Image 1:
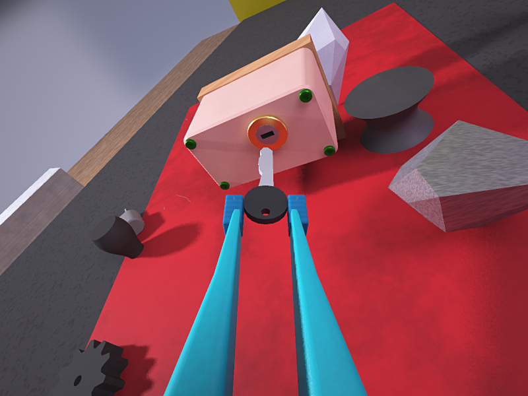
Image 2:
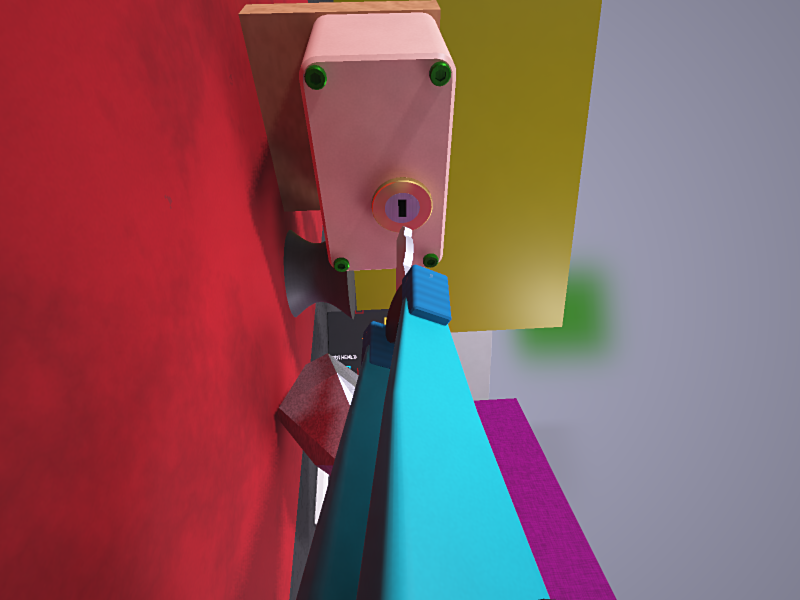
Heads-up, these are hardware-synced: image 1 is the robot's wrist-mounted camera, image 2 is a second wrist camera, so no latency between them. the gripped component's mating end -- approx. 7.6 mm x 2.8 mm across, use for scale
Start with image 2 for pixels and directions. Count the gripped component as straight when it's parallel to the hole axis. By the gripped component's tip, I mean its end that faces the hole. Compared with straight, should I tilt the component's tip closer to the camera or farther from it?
Farther from the camera.
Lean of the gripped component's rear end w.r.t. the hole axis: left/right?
left
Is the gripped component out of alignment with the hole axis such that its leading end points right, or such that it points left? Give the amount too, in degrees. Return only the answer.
right, 4°
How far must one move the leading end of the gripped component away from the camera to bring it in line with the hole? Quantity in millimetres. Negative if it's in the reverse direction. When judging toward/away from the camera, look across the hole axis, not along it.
0.0
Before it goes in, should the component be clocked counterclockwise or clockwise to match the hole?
counterclockwise
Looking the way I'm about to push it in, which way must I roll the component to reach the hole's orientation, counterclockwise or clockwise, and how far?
Counterclockwise, 27°.
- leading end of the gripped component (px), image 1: (265,149)
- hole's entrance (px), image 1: (267,135)
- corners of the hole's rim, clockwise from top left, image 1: (260,135), (272,130), (274,134), (262,139)
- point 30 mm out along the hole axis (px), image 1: (262,169)
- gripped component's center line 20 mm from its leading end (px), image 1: (265,174)
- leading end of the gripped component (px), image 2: (404,229)
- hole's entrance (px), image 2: (402,208)
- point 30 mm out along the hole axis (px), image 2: (407,257)
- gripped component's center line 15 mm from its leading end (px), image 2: (404,257)
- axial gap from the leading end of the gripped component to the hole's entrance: 13.7 mm
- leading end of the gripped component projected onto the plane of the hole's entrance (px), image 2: (402,208)
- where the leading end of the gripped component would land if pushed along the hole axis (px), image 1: (267,134)
